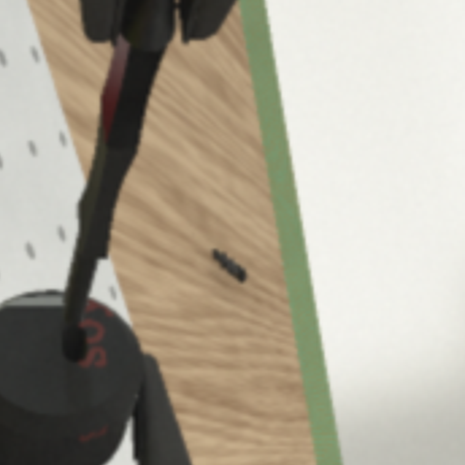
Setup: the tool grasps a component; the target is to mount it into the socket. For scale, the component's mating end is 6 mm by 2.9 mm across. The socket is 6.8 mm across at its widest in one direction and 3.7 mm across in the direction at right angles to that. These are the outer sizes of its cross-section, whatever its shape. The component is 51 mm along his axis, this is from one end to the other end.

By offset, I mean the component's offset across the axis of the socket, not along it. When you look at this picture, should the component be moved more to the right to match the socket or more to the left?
right
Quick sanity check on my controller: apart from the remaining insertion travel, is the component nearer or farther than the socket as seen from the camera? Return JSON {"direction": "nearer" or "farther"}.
{"direction": "farther"}
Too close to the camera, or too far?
Too far.
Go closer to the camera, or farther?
Closer.
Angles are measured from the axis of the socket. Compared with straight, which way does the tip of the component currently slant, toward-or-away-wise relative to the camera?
Toward the camera
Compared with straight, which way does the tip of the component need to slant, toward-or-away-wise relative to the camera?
Away from the camera
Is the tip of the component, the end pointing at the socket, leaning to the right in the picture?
No
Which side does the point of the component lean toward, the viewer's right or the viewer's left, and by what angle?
The viewer's left, 3°
